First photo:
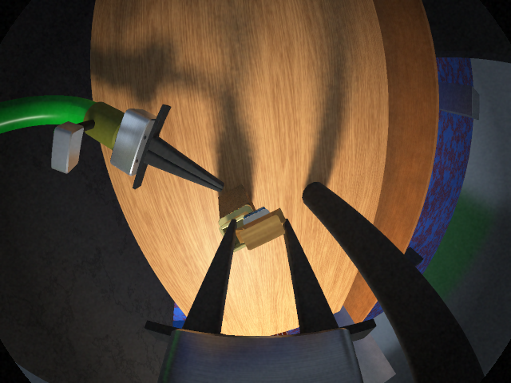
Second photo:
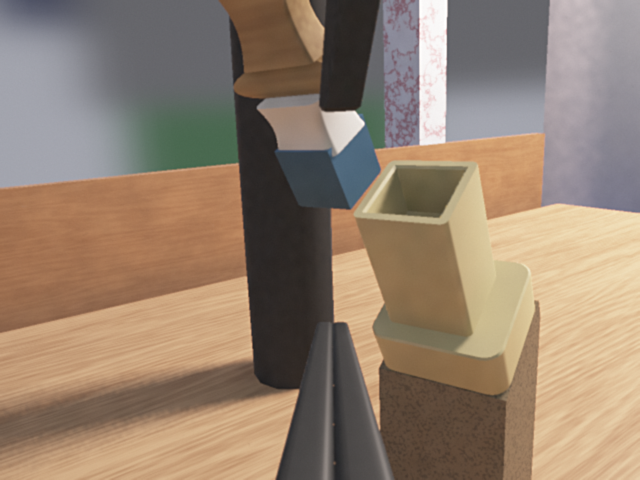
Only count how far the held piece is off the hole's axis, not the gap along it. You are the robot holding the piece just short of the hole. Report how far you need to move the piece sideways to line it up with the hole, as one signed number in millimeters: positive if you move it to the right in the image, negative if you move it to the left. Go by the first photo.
-25.5 mm
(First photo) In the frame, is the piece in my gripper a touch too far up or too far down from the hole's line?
up
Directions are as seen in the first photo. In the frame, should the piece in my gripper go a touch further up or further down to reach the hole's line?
down
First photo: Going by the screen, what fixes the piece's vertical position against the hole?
Bring it lower
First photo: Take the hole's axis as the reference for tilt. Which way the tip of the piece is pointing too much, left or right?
It points too much to the left.
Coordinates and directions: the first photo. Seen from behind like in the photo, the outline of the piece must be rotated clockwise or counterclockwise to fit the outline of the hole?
counterclockwise
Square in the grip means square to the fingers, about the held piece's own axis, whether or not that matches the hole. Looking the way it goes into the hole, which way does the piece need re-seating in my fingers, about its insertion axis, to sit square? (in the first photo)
Clockwise
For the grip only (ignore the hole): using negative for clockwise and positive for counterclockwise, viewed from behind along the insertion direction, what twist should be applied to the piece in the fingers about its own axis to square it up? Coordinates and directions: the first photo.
-25°
